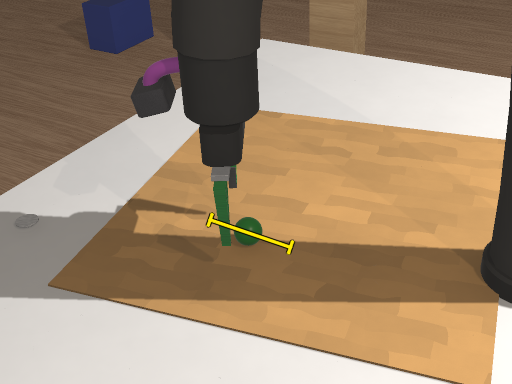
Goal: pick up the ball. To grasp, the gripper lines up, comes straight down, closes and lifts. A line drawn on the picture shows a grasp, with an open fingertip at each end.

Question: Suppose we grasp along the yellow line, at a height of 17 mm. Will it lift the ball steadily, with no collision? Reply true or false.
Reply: true
